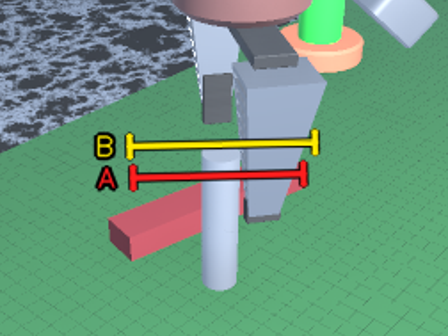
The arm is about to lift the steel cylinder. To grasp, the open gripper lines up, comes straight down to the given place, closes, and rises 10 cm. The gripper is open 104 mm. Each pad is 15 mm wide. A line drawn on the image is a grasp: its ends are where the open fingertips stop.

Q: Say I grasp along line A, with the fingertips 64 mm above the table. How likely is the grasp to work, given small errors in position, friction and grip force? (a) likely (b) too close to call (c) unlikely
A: c
